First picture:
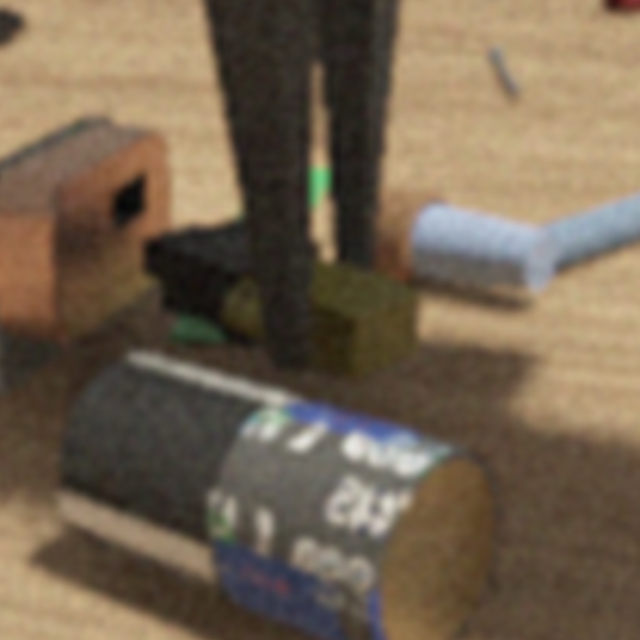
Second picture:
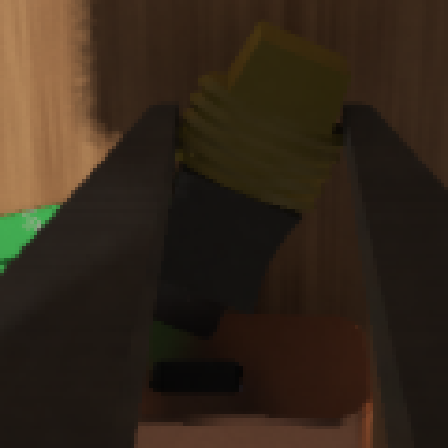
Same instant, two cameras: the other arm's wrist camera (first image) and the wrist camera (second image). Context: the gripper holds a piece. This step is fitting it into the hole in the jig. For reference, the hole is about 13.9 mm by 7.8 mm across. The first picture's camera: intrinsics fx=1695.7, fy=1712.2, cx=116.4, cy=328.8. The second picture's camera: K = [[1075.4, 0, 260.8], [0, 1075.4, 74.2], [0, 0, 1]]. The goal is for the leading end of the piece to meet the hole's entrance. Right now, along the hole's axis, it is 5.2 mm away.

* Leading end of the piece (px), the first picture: x=170, y=247
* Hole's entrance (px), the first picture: x=130, y=202
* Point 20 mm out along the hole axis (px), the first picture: x=238, y=211
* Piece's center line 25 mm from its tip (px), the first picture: x=271, y=288
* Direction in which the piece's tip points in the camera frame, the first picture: [-0.64, -0.30, 0.71]
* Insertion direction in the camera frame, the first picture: [-0.90, -0.10, 0.43]
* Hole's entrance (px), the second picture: x=196, y=376
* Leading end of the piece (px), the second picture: x=174, y=315
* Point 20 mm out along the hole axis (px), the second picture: x=193, y=268
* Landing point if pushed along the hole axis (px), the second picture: x=175, y=341
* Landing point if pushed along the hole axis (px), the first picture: x=143, y=245

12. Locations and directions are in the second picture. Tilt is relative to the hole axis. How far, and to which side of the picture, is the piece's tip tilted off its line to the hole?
25° to the left

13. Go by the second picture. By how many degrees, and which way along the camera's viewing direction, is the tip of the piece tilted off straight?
2° toward the camera

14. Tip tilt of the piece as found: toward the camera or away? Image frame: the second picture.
As found, the tip is tilted 2° toward the camera.

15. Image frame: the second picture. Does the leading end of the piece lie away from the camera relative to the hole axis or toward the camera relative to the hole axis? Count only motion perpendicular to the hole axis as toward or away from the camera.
Away

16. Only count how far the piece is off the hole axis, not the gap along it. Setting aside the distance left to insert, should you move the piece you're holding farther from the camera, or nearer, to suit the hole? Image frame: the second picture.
Nearer

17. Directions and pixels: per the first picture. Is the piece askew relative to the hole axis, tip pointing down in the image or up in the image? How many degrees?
11° up

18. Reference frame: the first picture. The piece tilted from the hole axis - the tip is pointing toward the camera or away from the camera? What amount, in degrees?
22° away
